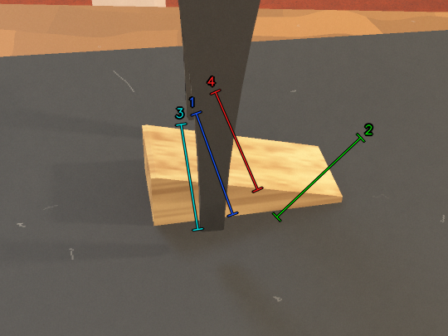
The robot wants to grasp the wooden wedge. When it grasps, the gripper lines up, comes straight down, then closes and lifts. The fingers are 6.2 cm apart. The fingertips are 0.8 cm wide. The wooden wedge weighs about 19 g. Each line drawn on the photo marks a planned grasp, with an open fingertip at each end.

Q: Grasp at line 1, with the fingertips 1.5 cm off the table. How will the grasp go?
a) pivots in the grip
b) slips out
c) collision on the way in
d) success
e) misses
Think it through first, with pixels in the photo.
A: Open fingertips: (196, 113) and (232, 214)
Way in: clear.
The fingers overlap it by 0.3 cm from their tips.
Width at the pads: 3.1 cm
Once gripped, the pads press on it head-on.
Weight: about 19 g
Center of mass: (217, 173), 0.2 cm horizontally from the middle of where it's gripped
The pads can hold that.
Answer: d
